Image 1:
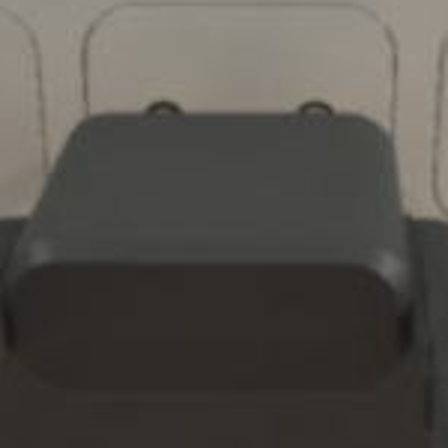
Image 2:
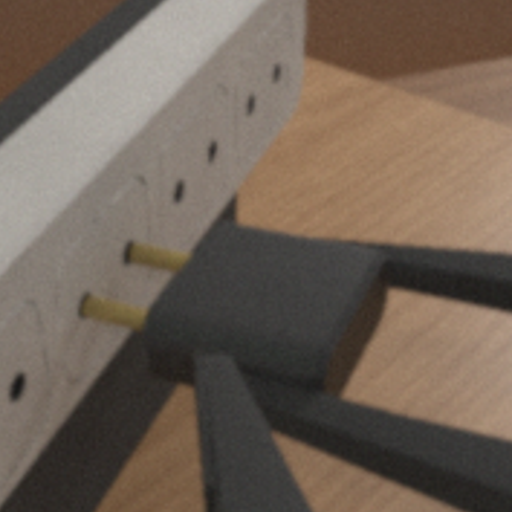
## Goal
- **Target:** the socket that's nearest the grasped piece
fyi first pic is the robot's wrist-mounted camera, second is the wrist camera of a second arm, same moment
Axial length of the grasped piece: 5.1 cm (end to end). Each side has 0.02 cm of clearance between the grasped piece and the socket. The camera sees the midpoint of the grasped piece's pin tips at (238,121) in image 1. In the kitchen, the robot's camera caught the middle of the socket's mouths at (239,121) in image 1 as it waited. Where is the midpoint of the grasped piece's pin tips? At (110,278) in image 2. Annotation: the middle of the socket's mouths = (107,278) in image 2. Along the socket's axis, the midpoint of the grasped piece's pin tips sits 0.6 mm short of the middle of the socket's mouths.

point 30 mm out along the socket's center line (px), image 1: (232,237)
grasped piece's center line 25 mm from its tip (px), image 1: (224,206)
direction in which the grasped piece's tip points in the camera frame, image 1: [0.00, -0.36, 0.93]
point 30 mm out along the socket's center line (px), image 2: (248,312)
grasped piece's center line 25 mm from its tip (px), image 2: (224,304)
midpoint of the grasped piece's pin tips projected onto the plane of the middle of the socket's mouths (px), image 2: (107,277)
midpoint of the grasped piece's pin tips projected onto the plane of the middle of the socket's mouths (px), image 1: (238,119)

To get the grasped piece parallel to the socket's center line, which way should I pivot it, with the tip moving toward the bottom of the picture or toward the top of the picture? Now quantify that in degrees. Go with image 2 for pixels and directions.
1° up

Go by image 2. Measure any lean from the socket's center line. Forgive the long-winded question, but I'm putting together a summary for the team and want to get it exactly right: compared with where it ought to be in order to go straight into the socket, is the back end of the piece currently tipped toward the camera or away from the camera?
Toward

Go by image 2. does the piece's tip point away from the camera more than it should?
yes

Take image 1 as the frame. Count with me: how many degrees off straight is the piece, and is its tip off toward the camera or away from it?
3 degrees, away from the camera.
